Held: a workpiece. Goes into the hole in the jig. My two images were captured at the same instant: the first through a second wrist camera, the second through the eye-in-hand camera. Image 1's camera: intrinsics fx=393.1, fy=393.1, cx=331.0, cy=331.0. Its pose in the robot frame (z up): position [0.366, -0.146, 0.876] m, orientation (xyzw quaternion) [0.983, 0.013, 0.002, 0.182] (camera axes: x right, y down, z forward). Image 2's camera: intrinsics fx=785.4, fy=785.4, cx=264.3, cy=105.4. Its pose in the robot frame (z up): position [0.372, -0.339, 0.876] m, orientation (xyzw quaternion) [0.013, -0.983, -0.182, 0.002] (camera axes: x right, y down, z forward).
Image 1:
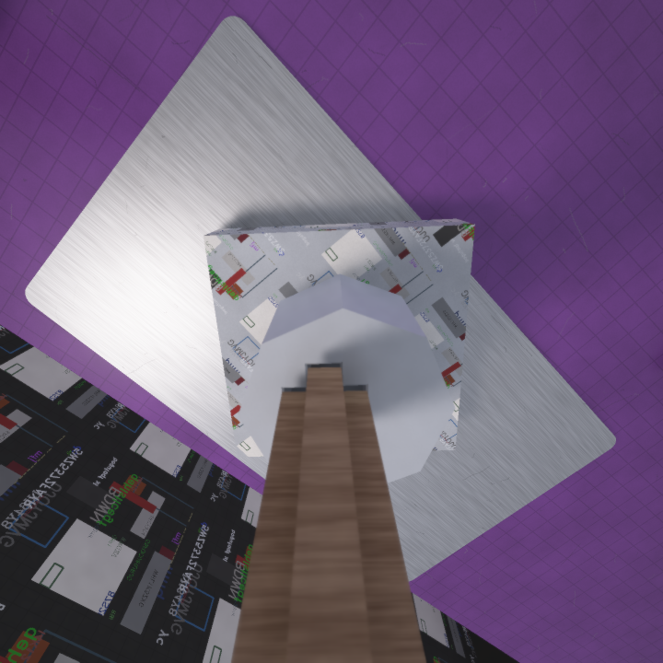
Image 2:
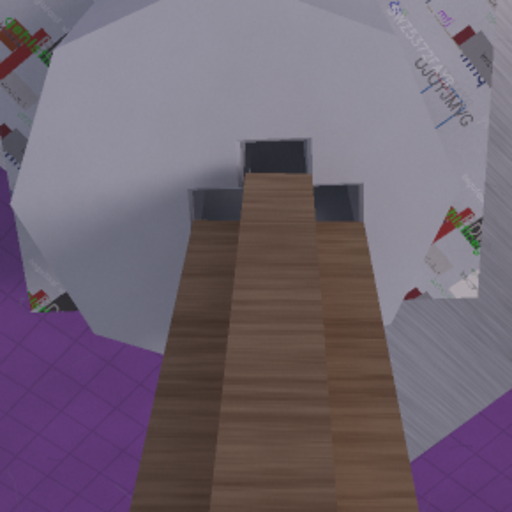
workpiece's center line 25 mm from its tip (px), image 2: (277, 314)
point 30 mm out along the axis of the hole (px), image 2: (278, 290)
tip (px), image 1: (324, 405)
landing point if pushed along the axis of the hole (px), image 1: (325, 395)
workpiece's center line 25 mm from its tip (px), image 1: (325, 438)

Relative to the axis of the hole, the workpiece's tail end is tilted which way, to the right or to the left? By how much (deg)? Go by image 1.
right, 1°

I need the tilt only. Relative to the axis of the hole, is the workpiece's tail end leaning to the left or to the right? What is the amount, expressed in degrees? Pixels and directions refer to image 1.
right, 1°
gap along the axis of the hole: 8.8 mm

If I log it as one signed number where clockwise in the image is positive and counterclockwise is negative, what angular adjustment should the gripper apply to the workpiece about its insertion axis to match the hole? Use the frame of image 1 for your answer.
-2°
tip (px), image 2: (278, 249)
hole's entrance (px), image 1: (325, 401)
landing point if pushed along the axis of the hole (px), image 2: (277, 230)
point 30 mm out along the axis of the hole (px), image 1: (324, 439)
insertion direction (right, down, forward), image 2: [0.00, -0.36, 0.93]
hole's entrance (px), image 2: (276, 218)

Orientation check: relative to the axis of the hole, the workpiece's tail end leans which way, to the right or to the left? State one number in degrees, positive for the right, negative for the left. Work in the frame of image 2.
-1
